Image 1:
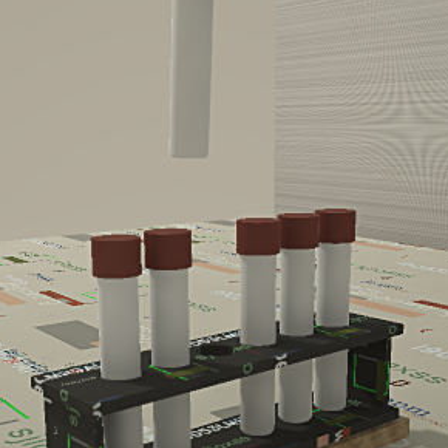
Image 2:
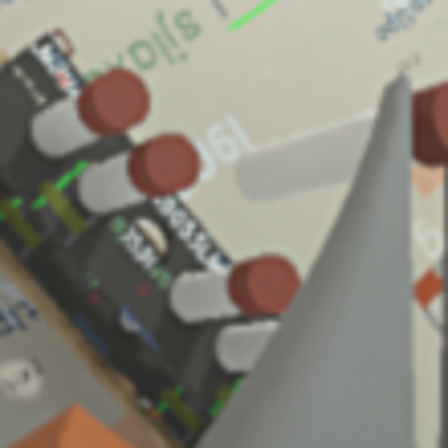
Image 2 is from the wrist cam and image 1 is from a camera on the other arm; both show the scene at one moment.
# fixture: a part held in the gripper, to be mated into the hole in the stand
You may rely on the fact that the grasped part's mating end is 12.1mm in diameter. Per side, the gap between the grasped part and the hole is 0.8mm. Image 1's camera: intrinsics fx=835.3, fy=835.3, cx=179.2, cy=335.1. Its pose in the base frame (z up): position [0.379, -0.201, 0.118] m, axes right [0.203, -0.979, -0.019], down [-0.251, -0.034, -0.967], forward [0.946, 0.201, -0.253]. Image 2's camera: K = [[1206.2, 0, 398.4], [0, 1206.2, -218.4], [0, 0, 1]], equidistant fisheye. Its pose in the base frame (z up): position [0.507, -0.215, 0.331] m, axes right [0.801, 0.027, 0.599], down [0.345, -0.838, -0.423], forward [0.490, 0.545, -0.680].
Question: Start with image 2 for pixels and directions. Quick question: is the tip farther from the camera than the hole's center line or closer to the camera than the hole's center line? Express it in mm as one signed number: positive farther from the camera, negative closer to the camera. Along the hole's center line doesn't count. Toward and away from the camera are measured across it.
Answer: -1.2
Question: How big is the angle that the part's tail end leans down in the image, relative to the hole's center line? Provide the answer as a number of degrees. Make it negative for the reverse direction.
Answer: +2
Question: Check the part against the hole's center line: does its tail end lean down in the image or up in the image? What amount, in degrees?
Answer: Down, 2 deg
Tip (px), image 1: [188, 157]
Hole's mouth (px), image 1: [215, 350]
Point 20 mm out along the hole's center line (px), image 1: [215, 290]
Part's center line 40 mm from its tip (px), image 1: [192, 17]
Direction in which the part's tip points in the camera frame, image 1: [-0.02, 0.96, 0.28]
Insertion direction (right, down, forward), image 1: [0.02, 0.97, 0.25]
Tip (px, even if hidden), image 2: [256, 175]
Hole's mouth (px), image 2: [148, 243]
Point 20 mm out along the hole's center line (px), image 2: [183, 234]
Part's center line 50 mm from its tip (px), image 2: [388, 140]
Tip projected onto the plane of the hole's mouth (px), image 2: [135, 214]
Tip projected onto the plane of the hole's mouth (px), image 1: [192, 353]
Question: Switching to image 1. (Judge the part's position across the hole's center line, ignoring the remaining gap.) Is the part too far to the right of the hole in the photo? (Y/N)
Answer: N
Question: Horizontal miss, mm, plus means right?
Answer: -7.8 mm
